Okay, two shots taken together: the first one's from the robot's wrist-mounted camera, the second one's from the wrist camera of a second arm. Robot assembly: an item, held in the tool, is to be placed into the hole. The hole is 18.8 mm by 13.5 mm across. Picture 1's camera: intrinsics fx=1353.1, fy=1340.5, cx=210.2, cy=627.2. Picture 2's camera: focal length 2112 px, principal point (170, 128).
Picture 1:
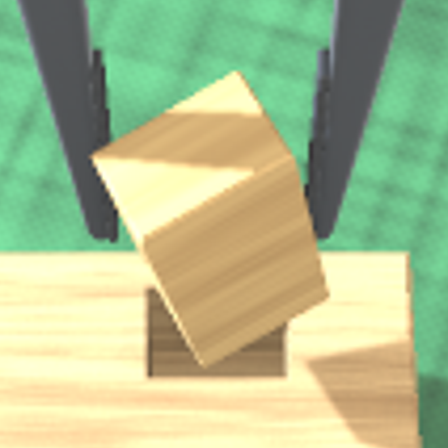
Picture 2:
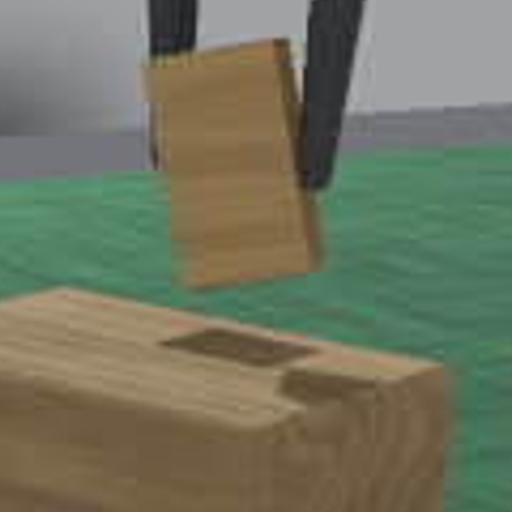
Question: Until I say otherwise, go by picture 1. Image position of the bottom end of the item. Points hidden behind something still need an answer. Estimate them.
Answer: (244, 296)

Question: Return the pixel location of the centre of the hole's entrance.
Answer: (218, 331)

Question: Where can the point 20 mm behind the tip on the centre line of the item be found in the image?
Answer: (210, 209)

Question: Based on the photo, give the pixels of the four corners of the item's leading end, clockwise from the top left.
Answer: (164, 294), (283, 228), (326, 298), (205, 366)

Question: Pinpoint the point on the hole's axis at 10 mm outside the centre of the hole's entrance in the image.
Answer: (219, 290)

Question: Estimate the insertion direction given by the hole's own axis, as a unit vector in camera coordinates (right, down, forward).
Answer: [0.00, 0.30, 0.95]

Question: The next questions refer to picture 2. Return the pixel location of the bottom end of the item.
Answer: (254, 276)

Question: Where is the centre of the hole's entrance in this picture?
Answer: (239, 347)

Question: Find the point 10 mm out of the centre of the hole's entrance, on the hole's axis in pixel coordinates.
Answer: (241, 274)

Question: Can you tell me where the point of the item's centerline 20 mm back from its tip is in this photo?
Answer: (229, 127)

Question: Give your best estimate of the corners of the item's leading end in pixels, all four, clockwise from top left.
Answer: (184, 291), (202, 278), (322, 261), (309, 274)

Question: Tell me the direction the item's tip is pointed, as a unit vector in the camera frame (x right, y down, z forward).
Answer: [0.17, 0.98, 0.05]

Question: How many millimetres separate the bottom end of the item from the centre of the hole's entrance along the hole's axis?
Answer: 10 mm

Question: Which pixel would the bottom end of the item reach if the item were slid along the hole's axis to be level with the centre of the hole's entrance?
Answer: (252, 352)

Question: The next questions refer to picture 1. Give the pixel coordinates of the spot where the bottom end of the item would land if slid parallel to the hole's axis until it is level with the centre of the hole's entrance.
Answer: (242, 339)

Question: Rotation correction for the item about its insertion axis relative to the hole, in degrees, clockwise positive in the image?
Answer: +26

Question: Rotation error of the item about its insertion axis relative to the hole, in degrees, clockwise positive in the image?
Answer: -26

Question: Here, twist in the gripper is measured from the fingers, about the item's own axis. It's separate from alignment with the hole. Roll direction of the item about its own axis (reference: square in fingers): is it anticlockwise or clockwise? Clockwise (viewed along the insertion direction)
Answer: anticlockwise

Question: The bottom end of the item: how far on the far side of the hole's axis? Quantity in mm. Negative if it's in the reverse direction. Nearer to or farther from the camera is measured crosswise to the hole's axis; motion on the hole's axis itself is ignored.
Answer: -1

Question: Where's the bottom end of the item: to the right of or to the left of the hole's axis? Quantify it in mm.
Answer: right, 3 mm

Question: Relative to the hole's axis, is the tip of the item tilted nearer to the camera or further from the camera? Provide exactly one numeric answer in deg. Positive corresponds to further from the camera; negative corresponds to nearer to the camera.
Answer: 3

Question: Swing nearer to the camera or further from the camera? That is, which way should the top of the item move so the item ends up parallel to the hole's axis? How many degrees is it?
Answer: further, 3°

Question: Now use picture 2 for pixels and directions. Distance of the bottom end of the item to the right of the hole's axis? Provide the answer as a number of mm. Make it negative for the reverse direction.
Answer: 2

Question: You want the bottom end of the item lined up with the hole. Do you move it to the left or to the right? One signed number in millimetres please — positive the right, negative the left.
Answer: -2
